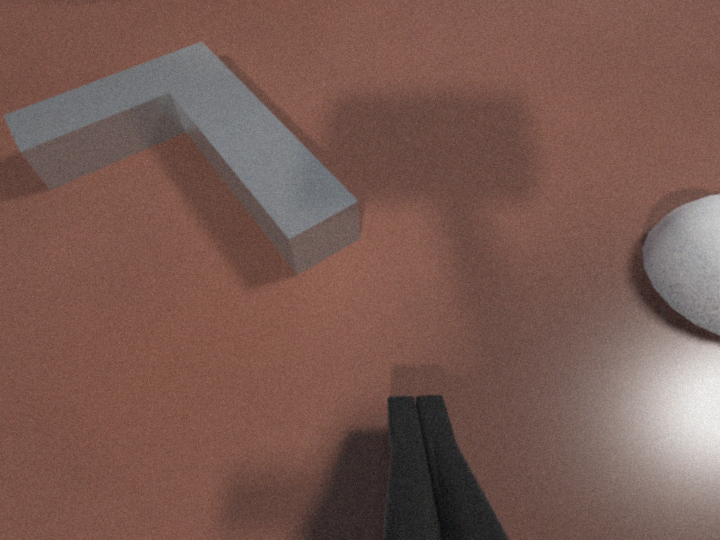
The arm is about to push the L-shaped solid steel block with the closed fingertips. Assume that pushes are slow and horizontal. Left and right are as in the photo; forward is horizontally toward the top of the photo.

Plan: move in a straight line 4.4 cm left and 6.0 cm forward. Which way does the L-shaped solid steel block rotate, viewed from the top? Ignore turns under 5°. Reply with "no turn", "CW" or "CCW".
no turn
